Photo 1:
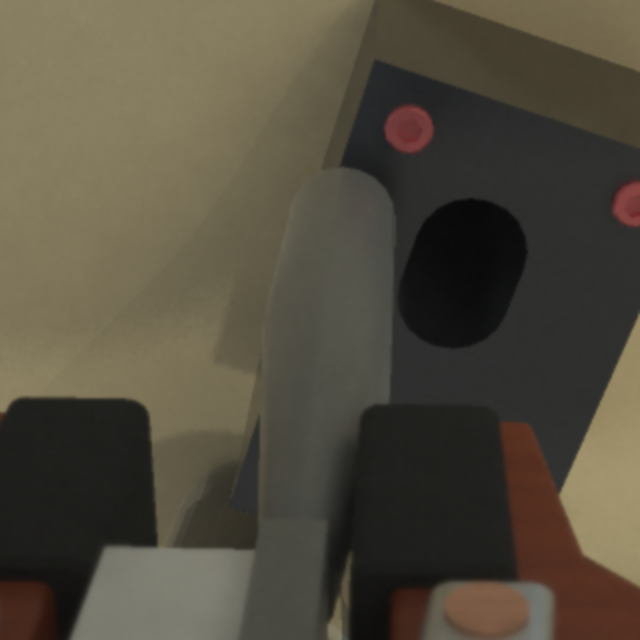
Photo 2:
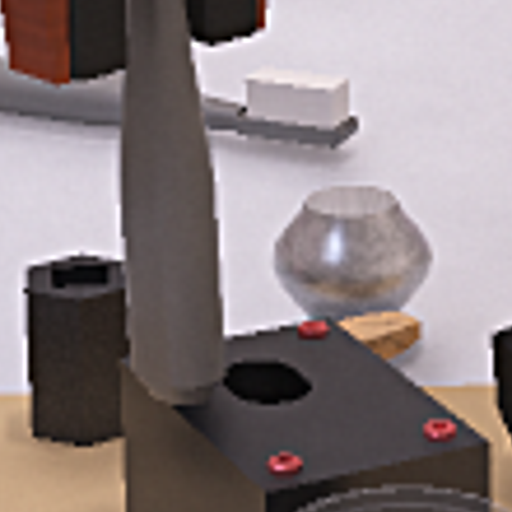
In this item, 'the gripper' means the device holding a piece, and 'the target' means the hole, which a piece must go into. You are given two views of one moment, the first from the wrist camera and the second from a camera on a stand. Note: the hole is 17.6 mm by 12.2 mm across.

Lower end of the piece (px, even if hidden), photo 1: (344, 231)
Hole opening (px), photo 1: (461, 275)
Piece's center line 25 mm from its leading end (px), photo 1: (332, 319)
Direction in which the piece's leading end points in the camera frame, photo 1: [-0.01, -0.43, 0.90]
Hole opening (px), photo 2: (264, 381)
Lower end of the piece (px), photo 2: (180, 394)
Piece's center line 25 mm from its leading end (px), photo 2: (170, 239)
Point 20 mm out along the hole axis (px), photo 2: (261, 260)
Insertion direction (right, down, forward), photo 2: [-0.02, 0.95, 0.33]
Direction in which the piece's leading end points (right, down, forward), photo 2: [0.02, 0.95, 0.30]
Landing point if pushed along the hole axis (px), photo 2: (180, 396)
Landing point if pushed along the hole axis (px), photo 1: (344, 230)

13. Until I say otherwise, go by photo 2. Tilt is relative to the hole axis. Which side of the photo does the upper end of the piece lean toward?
The left.

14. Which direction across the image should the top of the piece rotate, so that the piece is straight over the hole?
Right

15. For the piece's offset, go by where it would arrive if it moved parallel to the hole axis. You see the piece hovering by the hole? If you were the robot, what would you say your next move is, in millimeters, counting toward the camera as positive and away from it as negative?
-4.4 mm

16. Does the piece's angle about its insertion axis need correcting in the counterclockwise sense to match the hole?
No.

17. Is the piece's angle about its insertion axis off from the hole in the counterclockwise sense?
Yes.

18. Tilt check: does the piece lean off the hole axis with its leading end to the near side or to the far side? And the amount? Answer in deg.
Near side, 2 degrees

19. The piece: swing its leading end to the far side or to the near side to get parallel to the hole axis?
Far side
